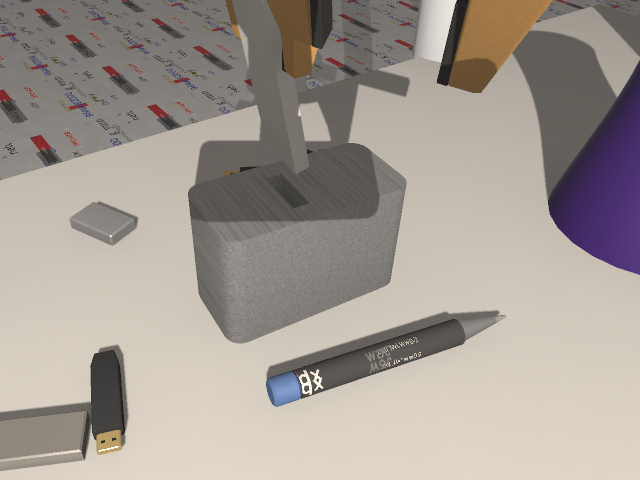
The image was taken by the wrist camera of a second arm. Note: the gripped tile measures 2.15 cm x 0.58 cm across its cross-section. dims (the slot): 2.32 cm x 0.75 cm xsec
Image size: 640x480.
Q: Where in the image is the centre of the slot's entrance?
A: (287, 190)

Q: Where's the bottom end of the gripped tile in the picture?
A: (287, 154)

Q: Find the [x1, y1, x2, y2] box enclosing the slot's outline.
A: [265, 174, 310, 208]

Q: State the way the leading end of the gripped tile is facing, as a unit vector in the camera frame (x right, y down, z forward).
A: [0.11, 0.60, 0.79]

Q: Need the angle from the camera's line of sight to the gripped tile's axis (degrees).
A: 45.7

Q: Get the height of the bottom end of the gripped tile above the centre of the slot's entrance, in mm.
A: 20.5

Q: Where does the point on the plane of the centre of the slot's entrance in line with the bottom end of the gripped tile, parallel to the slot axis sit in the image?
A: (286, 199)

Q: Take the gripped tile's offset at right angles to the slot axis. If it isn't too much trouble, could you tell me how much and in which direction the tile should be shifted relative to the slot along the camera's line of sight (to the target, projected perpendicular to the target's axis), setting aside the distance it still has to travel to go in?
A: 6.4 mm away from the camera

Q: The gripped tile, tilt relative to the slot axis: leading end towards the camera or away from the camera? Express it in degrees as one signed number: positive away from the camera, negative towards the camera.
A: 14.2

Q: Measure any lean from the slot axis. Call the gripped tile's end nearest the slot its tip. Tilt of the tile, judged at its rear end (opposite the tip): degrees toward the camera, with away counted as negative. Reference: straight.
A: 14.2°

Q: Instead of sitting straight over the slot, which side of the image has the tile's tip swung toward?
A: Right

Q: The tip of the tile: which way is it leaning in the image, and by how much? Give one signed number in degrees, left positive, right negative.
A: -9.1°
